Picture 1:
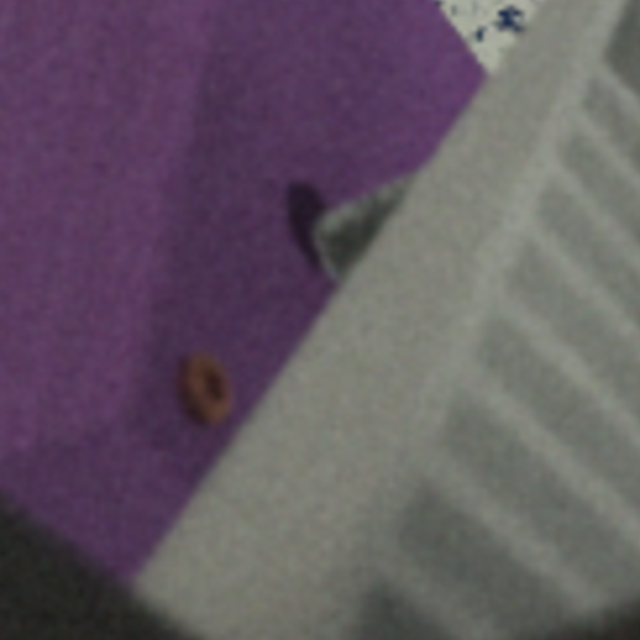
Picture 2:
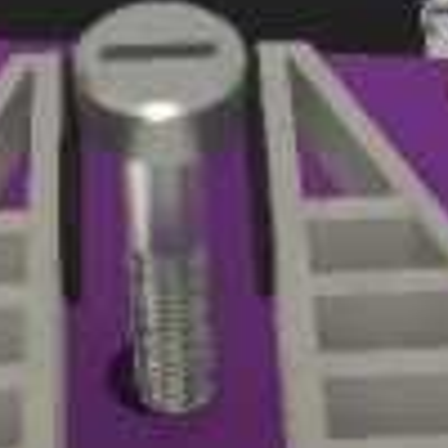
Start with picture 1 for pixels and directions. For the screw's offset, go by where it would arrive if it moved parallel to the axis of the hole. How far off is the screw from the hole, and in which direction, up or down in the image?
2 mm down

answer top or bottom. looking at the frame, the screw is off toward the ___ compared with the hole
bottom
